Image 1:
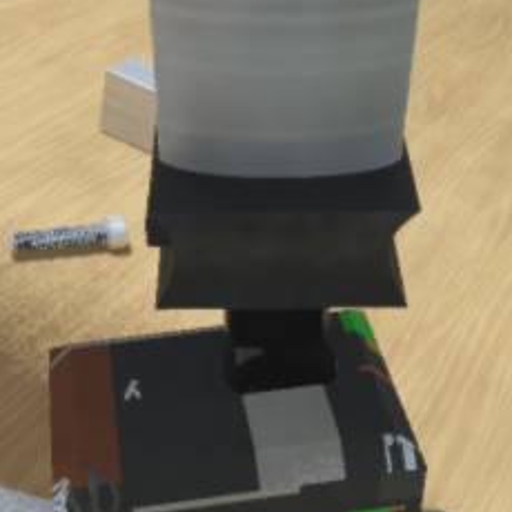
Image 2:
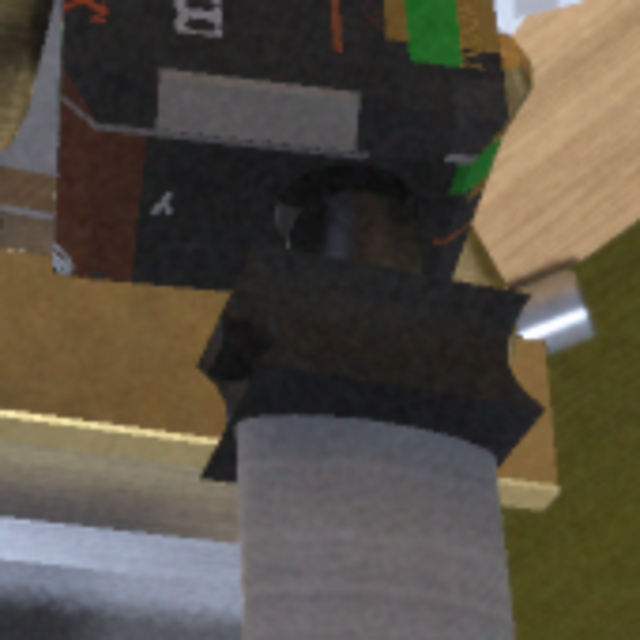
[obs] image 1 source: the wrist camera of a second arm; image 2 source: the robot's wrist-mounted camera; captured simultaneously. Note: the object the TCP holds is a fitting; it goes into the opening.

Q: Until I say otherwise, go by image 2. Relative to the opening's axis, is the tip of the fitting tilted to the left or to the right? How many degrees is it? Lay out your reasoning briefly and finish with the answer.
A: Tip at [354, 230]
30 mm back along its center line: [379, 584]
If it were straight, that would be at [377, 575]
The difference has a component of 1.5 px to the right
At about 14.72 px/mm, that's 1.5 / 14.72 = 0.1 mm
Its tail end leans asin(0.1 / 30) = 0° that way
Answer: 0°

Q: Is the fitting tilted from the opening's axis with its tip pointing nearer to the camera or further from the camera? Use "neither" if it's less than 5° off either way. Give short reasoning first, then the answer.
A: Tip at [354, 230]
30 mm back along its center line: [379, 584]
If it were straight, that would be at [377, 575]
The difference has a component of 9.9 px further from the camera
At about 7.27 px/mm, that's 9.9 / 7.27 = 1.4 mm
Its tail end leans asin(1.4 / 30) = 3° that way, so its tip points nearer to the camera
Answer: neither

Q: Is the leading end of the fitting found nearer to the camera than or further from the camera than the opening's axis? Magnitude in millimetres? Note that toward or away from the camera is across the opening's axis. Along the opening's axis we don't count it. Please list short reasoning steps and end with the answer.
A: Image 2: tip at [354, 230], opening at [347, 214]
Image 1: tip at [276, 328], opening at [279, 364]
Let g be the gap along the axis, d the offset away from image 2's camera, and s the offset to the right in image 2
s ≈ 0.4 mm
In image 2 it looks 1.2 mm out along the axis: 0.75 g + 0.66 d = 1.2
In image 1 it looks 3.4 mm out along the axis: 0.74 g - 0.62 d + 0.27 s = 3.4
Solving: g = 3.1 mm, d = -1.7 mm
Answer: Nearer, 1.7 mm

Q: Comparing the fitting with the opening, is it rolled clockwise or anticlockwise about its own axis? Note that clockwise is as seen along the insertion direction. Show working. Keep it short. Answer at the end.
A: Across its tip, its midline runs from [295, 219] to [410, 241]
Matched to the opening, that would run from [293, 225] to [413, 235]
So it's rolled about 9° clockwise
Answer: Clockwise
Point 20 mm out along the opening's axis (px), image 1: [278, 182]
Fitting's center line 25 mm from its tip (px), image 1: [282, 87]
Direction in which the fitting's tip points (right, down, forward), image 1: [0.00, 0.72, 0.69]
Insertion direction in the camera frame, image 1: [0.02, 0.75, 0.66]
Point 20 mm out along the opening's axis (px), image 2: [361, 430]
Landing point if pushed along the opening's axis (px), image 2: [351, 199]
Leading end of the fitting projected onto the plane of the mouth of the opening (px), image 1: [276, 352]
